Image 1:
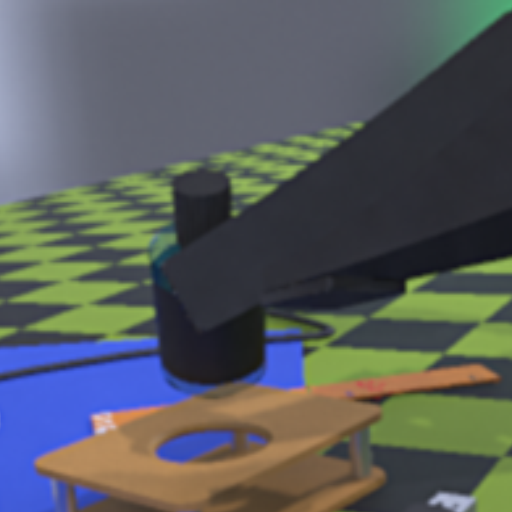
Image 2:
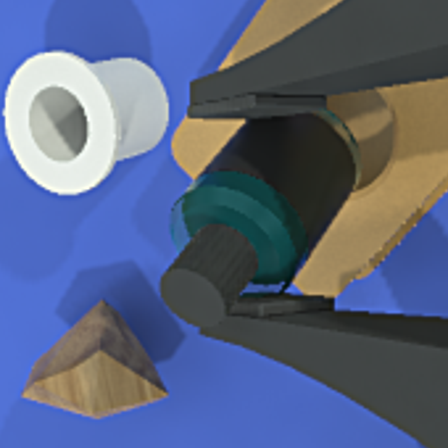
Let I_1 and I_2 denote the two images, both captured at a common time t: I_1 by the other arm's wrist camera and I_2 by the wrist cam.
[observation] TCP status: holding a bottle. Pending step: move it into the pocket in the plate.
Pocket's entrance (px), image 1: [210, 441]
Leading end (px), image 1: [214, 372]
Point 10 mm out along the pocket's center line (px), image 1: [206, 398]
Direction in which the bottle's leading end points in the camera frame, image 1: [0.03, 0.76, 0.65]
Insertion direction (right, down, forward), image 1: [0.07, 0.94, 0.35]
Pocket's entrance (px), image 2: [332, 133]
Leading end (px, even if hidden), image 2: [305, 147]
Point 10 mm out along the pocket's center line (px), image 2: [308, 142]
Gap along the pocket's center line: 15.8 mm
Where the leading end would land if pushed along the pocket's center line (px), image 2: [342, 132]
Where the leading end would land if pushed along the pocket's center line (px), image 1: [220, 440]
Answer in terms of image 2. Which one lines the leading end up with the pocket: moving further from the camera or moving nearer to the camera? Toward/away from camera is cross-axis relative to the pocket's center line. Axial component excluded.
Further
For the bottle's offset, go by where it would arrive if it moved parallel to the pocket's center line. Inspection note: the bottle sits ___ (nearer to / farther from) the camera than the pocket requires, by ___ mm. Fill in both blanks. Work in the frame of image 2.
Nearer to, 2.2 mm
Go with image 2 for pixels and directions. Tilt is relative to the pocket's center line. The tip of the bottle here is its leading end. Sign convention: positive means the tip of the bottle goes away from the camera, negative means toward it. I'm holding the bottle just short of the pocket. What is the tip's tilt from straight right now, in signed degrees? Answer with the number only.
-6.4
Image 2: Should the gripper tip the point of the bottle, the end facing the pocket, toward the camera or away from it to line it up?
Away from it
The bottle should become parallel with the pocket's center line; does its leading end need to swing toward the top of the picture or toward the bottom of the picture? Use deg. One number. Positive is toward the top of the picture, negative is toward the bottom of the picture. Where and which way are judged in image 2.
-19.6
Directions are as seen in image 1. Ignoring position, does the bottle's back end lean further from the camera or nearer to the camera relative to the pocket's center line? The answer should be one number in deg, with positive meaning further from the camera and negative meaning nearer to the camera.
-20.6
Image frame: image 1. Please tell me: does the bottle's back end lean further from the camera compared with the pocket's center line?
No
